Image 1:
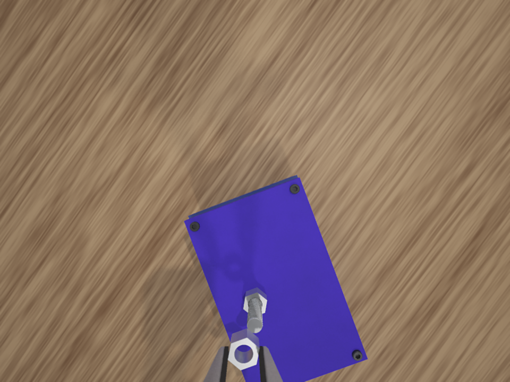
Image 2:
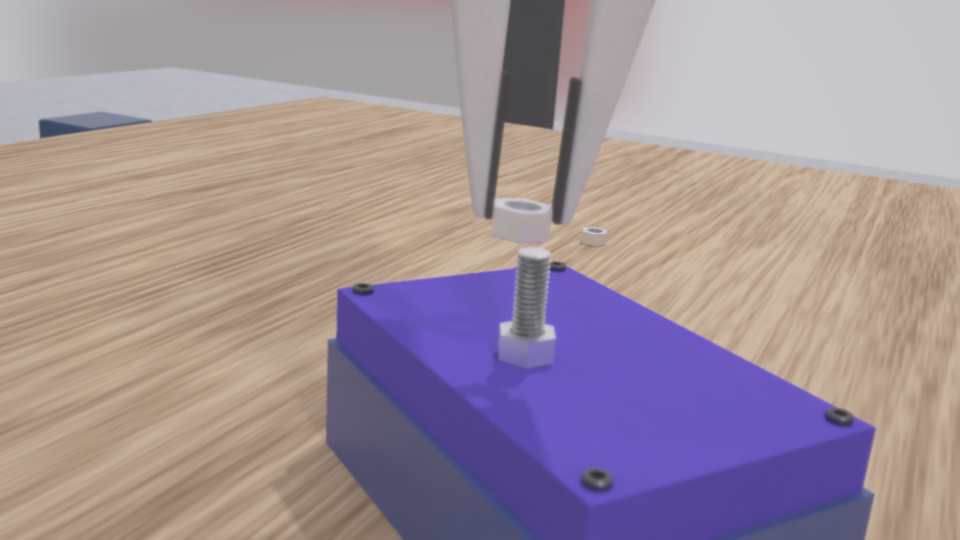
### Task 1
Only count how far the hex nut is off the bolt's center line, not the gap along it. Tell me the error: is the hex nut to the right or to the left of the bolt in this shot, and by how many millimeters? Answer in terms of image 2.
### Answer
To the left, 3.8 millimeters
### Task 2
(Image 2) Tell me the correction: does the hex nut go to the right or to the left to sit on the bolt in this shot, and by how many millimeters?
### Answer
To the right, 3.8 millimeters
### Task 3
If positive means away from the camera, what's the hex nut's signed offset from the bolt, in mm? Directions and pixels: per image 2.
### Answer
-5.9 mm
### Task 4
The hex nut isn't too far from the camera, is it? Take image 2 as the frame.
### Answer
No, it isn't.
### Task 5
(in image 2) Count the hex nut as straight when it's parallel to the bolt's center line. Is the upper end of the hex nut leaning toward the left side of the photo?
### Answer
No
